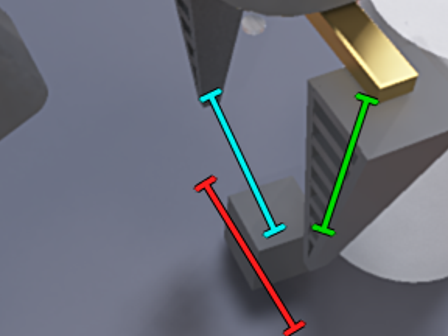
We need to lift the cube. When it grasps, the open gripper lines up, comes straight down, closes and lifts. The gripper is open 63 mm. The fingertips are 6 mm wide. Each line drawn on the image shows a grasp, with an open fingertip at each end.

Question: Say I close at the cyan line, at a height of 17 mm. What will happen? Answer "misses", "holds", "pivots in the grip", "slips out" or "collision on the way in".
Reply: collision on the way in
